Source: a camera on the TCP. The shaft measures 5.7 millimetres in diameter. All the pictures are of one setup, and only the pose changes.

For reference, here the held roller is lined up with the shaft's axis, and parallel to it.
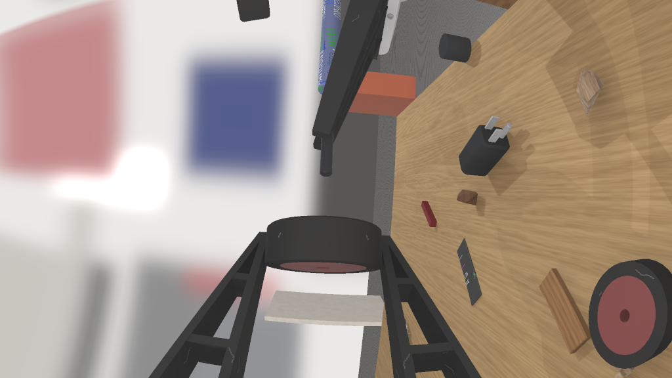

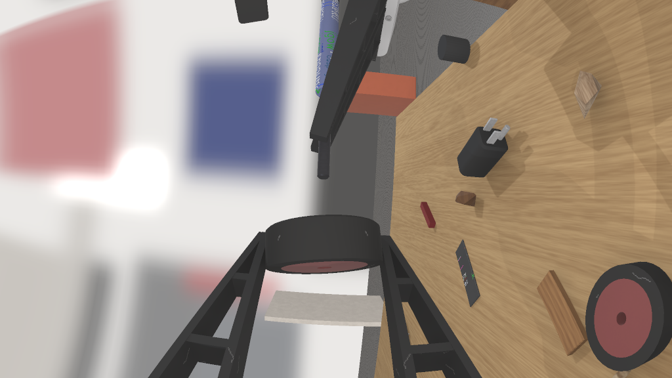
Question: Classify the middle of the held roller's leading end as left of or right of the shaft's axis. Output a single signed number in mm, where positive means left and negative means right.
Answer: -0.5
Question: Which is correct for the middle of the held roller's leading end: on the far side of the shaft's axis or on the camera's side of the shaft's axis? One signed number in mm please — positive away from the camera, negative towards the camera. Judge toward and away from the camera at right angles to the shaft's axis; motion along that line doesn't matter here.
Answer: -1.2
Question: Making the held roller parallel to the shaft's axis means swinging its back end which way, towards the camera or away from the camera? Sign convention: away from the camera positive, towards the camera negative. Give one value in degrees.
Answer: 0.6
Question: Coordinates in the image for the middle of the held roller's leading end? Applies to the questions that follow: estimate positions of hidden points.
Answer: (322, 230)
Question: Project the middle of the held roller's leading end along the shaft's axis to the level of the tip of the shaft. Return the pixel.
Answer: (324, 176)
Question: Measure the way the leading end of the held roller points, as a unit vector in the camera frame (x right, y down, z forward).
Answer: [-0.06, -0.92, 0.38]
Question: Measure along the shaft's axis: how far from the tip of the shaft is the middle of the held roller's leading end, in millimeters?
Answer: 24.7 mm

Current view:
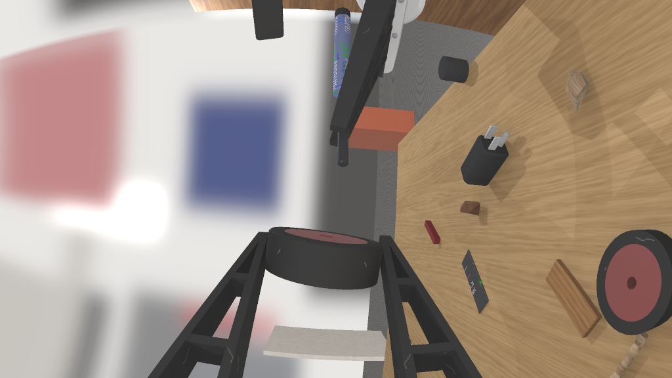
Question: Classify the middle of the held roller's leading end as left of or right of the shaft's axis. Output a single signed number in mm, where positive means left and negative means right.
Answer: 6.9
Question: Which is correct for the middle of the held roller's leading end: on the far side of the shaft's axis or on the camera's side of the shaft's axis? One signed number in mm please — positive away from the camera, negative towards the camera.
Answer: -5.1
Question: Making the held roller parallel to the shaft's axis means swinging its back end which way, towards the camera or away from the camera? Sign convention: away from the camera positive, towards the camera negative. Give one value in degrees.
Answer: -24.8
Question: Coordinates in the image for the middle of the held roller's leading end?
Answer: (326, 236)
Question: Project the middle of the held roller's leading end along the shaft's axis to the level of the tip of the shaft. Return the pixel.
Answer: (328, 158)
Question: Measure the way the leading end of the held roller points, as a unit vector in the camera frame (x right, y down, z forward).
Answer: [0.15, -0.99, 0.06]
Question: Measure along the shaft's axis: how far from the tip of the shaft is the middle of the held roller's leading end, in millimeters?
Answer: 38.5 mm

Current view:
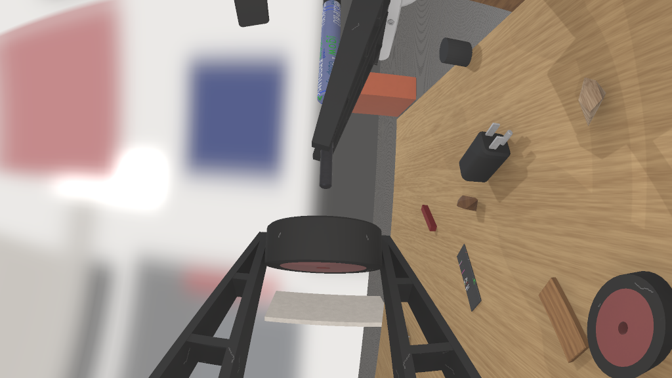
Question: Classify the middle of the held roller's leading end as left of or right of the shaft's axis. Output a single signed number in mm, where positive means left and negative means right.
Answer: 0.0
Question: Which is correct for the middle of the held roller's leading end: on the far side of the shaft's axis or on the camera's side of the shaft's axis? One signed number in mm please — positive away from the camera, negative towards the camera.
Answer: -1.2
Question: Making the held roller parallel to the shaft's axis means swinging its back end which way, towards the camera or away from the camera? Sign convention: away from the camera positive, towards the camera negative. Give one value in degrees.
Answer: 0.0
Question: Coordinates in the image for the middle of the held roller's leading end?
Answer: (324, 230)
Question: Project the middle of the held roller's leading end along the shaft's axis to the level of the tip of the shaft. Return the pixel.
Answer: (325, 186)
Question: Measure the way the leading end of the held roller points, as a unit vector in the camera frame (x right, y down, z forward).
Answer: [0.03, -0.93, 0.37]
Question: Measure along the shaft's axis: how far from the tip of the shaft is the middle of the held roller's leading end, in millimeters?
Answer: 20.2 mm

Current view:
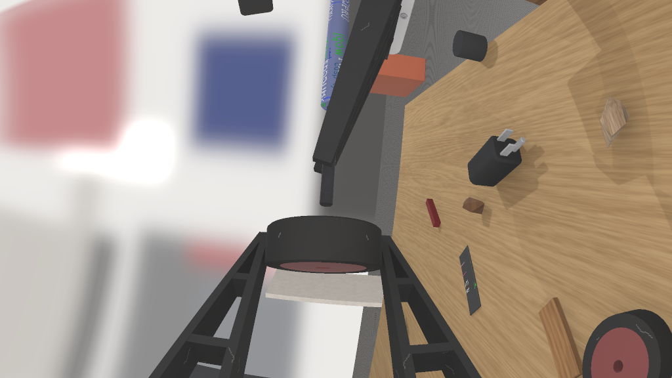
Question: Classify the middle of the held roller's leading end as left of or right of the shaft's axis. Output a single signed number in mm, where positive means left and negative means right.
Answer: 0.0
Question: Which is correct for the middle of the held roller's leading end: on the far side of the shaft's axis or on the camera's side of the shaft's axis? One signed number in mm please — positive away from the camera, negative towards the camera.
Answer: 3.1
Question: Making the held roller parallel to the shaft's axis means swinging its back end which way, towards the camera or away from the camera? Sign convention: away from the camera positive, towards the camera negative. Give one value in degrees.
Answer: 4.3
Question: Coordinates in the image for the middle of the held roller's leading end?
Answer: (324, 230)
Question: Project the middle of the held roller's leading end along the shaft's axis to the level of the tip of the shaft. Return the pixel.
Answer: (325, 207)
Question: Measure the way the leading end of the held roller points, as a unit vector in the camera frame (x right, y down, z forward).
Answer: [0.03, -0.93, 0.37]
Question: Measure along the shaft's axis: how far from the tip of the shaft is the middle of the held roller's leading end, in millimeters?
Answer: 10.2 mm

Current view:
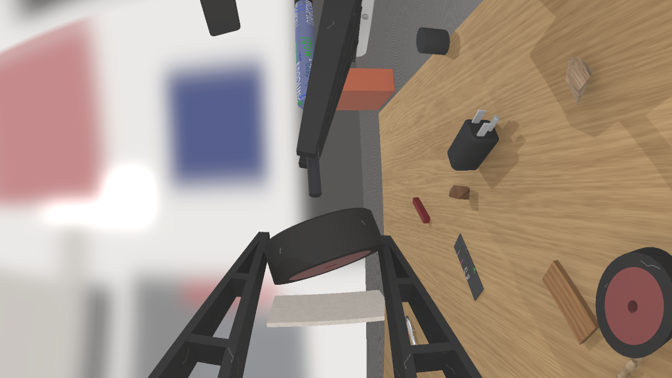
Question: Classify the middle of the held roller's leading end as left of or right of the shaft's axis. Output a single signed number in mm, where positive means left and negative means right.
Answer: 0.2
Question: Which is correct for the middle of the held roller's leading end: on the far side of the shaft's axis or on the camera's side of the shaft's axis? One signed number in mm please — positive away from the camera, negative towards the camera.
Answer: 2.9
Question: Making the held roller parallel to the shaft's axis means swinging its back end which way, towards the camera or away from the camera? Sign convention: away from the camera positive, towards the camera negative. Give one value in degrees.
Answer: -0.3
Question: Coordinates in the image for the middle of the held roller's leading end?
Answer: (317, 231)
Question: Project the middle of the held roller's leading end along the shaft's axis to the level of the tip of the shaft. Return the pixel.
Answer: (315, 198)
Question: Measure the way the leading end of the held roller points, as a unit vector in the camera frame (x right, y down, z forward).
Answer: [-0.33, -0.88, 0.34]
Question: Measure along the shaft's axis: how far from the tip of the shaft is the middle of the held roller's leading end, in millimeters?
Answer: 14.8 mm

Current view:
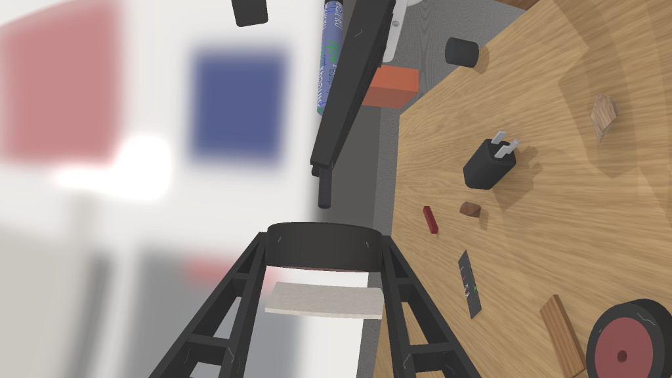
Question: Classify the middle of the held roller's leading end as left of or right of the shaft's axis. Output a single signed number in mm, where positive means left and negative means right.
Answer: -0.6
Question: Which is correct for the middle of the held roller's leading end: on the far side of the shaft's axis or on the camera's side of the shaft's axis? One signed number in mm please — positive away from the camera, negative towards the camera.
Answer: 1.0
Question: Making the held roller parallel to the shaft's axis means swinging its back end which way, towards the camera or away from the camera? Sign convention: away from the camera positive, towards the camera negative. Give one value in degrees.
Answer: -2.9
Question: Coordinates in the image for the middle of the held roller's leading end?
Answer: (324, 232)
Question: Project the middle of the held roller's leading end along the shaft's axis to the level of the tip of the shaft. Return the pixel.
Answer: (325, 208)
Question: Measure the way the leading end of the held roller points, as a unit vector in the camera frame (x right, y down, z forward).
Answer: [0.06, -0.95, 0.29]
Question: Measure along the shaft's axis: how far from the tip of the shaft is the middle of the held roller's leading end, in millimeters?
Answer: 10.5 mm

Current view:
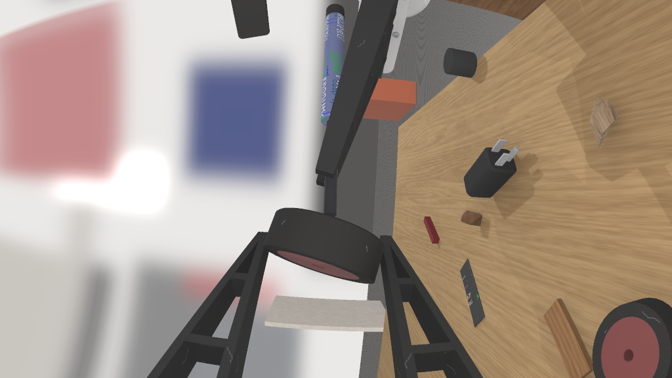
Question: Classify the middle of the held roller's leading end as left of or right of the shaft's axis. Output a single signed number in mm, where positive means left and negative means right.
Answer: 0.0
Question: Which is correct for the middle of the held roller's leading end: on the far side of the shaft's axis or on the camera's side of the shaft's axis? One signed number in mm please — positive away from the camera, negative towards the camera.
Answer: -0.1
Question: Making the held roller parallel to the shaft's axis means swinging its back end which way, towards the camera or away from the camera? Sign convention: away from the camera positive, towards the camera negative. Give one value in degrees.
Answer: -0.1
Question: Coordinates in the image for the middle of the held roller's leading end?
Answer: (329, 230)
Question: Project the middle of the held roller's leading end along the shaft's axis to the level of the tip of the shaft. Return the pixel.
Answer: (330, 215)
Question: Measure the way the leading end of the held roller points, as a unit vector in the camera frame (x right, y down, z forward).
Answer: [0.30, -0.88, 0.36]
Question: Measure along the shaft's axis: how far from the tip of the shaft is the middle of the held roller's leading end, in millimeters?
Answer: 6.7 mm
